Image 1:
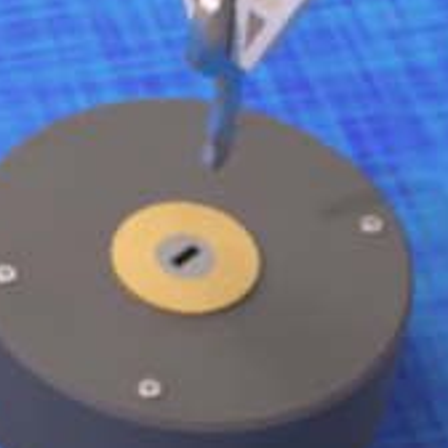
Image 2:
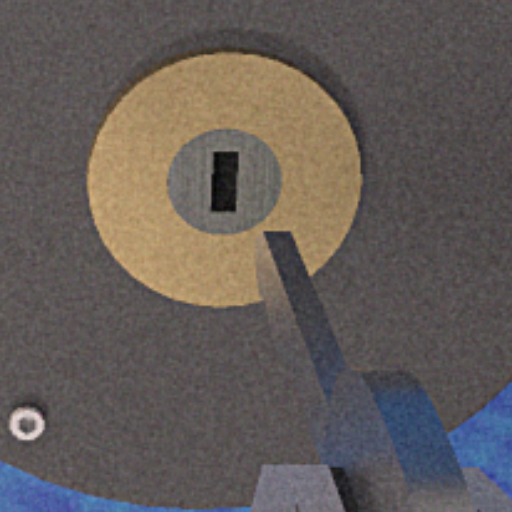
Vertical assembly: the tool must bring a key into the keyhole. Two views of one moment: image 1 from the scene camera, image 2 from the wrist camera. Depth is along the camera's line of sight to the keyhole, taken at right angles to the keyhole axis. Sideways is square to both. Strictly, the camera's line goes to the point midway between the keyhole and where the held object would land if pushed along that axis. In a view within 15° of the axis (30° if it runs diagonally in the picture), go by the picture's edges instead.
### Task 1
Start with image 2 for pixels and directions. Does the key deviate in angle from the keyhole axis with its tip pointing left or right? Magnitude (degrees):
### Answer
right, 1°

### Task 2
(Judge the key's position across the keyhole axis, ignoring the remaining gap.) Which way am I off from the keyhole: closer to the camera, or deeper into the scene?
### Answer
Closer to the camera.
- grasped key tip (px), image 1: [214, 165]
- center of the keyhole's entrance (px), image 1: [185, 256]
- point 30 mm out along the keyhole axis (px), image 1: [202, 160]
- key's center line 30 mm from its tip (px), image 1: [229, 64]
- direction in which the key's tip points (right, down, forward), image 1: [-0.02, 0.66, 0.75]
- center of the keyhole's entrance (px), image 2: [224, 182]
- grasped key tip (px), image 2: [268, 249]
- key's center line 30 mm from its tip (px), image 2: [344, 450]
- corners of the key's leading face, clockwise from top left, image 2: [255, 239], [282, 239], [281, 259], [254, 259]
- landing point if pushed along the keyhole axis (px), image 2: [224, 142]
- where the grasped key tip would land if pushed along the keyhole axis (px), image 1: [200, 244]

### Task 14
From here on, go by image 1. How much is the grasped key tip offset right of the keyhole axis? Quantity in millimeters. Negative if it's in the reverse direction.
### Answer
+2.7

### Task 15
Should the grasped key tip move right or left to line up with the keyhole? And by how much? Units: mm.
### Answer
left, 2.7 mm
